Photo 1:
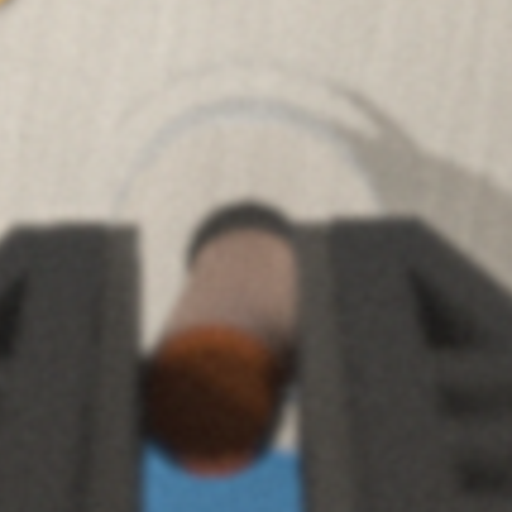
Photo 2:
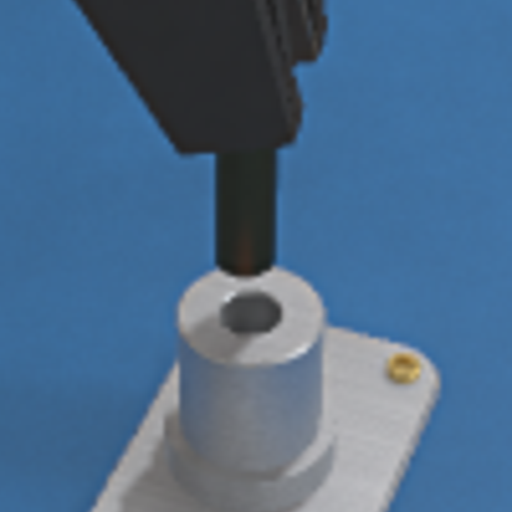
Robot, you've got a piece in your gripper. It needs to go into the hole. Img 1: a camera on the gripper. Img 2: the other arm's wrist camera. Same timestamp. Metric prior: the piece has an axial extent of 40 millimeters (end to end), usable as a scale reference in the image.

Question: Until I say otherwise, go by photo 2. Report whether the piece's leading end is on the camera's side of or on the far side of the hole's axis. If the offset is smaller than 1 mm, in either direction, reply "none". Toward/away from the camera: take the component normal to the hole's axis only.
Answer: none
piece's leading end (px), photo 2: (244, 264)
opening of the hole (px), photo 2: (250, 312)
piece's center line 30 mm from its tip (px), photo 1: (221, 371)
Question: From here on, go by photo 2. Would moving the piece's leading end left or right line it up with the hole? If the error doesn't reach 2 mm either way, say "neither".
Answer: neither
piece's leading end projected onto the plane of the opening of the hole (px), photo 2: (245, 311)
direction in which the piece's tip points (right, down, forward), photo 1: [0.06, 0.01, 1.00]
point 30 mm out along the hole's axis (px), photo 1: (251, 335)
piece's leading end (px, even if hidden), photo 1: (248, 290)
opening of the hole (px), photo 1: (248, 263)
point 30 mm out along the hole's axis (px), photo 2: (250, 112)
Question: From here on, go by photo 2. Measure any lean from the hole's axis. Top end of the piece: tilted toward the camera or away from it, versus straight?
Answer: Away
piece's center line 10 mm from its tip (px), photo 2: (245, 196)
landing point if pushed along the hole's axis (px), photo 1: (247, 274)
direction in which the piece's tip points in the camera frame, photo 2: [0.00, 0.69, 0.72]
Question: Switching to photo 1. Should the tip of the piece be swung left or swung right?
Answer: It should be swung left.
